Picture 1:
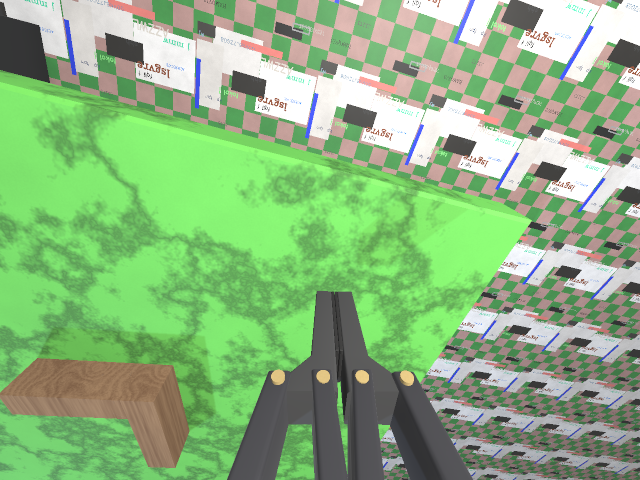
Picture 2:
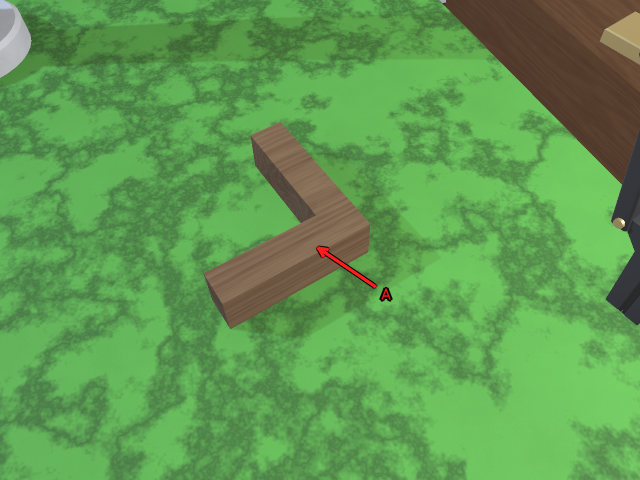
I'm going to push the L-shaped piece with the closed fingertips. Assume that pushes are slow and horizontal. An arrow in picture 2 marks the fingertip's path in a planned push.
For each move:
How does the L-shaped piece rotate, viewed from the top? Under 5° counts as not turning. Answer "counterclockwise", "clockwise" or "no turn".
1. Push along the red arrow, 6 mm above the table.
no turn
